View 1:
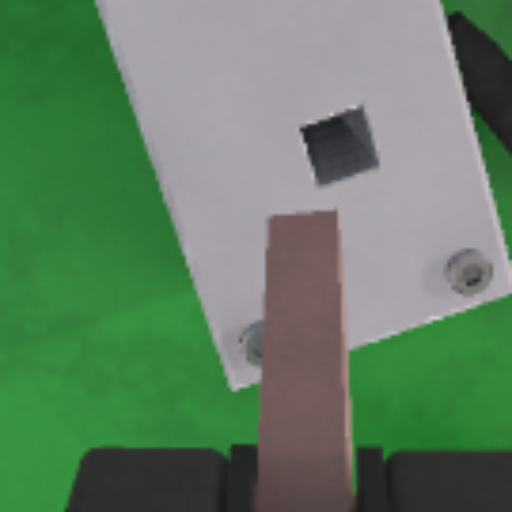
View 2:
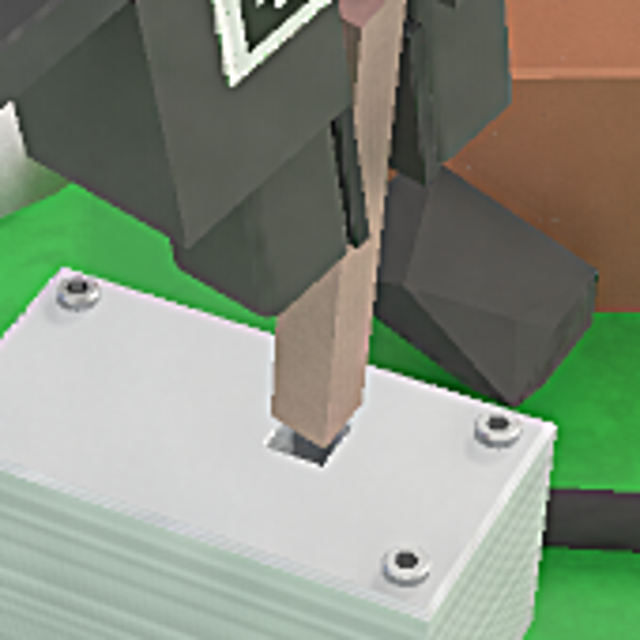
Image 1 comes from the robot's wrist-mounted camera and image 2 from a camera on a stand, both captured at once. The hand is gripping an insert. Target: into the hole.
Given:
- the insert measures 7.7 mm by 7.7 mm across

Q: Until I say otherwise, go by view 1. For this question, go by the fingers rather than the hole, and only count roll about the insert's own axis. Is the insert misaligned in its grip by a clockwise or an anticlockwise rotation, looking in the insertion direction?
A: Anticlockwise
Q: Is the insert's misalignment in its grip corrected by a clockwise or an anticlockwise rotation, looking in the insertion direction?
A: Clockwise
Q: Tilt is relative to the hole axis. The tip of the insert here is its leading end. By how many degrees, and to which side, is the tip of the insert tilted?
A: 11° to the right
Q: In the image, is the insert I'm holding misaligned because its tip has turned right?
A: Yes
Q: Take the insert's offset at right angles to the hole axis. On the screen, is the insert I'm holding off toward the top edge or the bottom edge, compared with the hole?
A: bottom
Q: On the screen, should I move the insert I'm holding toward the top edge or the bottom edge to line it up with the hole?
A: top
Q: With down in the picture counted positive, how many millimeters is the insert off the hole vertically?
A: 7 mm
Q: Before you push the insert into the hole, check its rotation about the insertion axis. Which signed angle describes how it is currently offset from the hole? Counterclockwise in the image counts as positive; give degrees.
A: -9°
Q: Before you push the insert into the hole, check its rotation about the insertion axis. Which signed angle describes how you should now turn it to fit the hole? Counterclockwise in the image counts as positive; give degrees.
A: +9°
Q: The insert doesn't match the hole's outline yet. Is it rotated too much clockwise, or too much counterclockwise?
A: It's rotated too much clockwise.
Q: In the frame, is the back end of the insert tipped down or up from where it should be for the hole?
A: down
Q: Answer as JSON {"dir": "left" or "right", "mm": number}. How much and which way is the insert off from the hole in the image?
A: {"dir": "left", "mm": 6}
